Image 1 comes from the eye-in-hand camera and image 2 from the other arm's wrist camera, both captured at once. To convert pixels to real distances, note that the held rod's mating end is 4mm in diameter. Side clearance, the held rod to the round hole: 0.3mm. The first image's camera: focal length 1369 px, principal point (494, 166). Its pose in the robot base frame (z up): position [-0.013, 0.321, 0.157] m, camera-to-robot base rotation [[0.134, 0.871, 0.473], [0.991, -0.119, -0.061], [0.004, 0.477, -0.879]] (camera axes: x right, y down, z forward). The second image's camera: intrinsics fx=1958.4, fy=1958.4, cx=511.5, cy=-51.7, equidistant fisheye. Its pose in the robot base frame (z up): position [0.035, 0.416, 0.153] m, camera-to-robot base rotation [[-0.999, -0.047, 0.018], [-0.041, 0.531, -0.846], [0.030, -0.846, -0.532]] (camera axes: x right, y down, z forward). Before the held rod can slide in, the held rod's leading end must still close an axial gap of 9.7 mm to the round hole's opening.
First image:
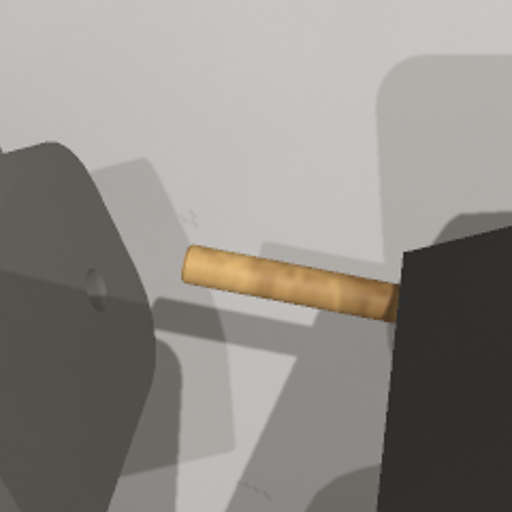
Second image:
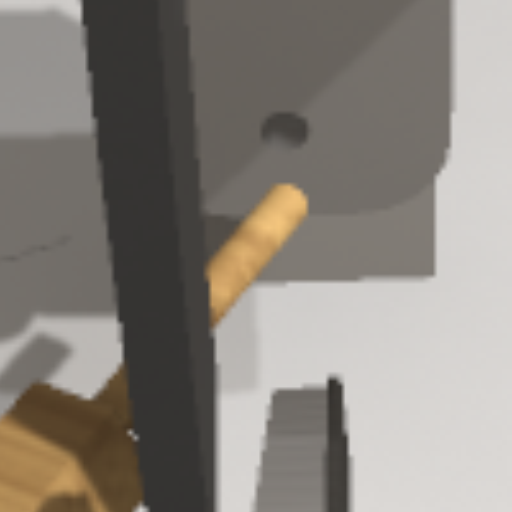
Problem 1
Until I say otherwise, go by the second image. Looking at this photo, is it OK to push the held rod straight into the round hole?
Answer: No. Tilt the held rod's tail end 28° right, pivoting on its tip. Then guide it straight in.
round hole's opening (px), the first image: (96, 290)
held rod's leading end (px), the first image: (185, 263)
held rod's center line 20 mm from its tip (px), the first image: (380, 300)
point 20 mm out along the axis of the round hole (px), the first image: (281, 244)
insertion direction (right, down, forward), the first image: [-0.96, 0.24, 0.13]
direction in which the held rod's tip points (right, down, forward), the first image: [-0.98, -0.20, -0.08]
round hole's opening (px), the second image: (285, 131)
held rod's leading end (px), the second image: (290, 199)
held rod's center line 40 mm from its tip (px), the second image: (52, 486)
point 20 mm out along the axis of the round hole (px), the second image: (287, 272)
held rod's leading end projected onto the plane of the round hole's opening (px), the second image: (289, 134)
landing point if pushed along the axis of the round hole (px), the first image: (95, 285)
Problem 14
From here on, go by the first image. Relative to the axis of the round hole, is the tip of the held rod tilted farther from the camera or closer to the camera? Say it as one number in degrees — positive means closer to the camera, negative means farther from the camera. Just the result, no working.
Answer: 13
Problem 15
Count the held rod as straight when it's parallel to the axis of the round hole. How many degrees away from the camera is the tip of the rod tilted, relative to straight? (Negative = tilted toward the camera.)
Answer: -13°
